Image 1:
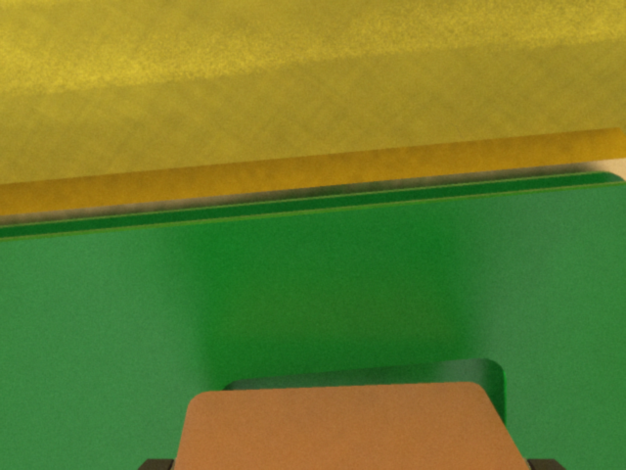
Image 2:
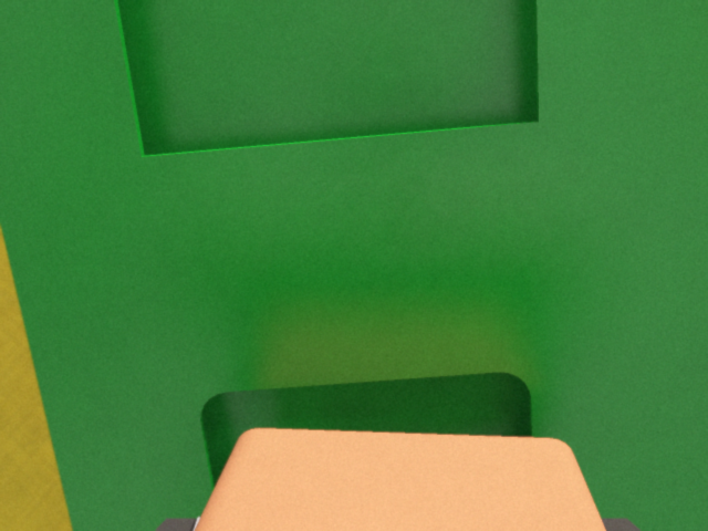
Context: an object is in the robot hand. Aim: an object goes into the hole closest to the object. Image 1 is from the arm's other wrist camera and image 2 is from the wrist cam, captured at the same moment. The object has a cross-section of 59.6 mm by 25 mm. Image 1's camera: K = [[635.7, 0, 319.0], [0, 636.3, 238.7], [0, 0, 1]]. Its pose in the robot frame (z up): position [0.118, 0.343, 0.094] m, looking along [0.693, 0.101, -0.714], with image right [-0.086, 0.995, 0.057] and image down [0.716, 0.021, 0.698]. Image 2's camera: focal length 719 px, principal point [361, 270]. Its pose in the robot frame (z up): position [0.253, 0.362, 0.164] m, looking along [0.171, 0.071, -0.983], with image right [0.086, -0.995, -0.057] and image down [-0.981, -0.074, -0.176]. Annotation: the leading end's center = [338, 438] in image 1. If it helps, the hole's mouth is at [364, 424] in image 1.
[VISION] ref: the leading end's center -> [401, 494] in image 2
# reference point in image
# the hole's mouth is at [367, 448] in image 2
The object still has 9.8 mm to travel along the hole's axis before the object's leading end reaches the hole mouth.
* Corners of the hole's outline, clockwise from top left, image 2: [195, 394], [530, 369], [533, 500], [217, 521]
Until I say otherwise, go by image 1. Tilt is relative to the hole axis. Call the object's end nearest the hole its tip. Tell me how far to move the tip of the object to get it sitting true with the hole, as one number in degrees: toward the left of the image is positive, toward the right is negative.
-3°
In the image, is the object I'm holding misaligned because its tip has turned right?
No
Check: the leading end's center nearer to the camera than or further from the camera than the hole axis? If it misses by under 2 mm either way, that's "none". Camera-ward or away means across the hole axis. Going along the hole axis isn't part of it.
Nearer
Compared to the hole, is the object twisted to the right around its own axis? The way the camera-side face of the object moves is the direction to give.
Yes
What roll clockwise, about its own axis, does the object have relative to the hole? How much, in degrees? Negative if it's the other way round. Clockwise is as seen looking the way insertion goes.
5
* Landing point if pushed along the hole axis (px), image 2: [399, 465]
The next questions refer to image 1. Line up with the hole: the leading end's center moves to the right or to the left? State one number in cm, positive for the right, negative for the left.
0.6
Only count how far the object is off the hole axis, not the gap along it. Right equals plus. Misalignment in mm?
-6 mm
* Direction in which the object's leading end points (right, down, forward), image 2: [0.07, -0.26, 0.96]
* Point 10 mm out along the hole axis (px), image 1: [368, 453]
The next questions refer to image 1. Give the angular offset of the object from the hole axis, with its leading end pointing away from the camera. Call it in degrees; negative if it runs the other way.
-2
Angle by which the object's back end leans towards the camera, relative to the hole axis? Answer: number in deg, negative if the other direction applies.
-2
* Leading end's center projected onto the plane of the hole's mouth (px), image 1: [336, 411]
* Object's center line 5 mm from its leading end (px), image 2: [401, 510]
